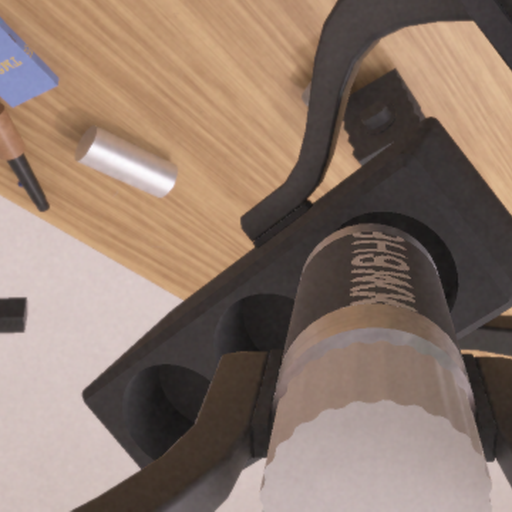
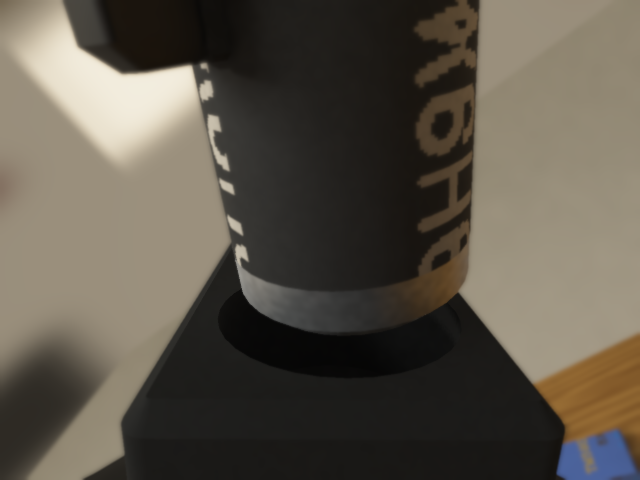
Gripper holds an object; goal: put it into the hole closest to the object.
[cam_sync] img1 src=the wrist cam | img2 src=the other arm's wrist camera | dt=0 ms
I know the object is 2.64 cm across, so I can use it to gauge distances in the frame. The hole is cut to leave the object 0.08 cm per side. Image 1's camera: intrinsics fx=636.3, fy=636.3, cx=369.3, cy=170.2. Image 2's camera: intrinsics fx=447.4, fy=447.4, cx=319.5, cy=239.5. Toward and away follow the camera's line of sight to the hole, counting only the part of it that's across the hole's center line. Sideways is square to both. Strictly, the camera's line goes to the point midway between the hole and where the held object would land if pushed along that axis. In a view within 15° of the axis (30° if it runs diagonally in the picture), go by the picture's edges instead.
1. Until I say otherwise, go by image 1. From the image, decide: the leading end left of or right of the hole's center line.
Left
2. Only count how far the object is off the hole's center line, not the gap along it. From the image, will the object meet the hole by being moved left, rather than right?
No
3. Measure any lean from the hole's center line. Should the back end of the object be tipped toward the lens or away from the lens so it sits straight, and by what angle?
Away from the lens, 5°
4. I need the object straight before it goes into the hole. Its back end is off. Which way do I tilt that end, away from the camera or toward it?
Away from the camera.
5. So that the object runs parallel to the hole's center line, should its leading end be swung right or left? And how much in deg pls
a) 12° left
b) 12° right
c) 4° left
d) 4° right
b
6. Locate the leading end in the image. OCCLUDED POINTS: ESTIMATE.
(369, 285)
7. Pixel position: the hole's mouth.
(386, 279)
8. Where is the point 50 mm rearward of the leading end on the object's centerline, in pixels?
(375, 468)
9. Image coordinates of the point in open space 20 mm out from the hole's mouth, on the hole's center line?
(365, 328)
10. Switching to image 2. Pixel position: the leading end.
(352, 276)
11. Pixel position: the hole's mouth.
(338, 310)
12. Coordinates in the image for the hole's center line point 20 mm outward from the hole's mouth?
(344, 136)
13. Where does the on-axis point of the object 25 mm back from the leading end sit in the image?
(332, 52)
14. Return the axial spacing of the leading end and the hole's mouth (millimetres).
3.6 mm
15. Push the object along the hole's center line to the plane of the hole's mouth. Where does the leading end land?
(351, 303)
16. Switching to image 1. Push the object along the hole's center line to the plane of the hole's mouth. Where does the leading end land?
(373, 277)
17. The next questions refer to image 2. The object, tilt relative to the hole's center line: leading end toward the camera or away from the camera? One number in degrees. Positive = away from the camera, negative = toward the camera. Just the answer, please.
11
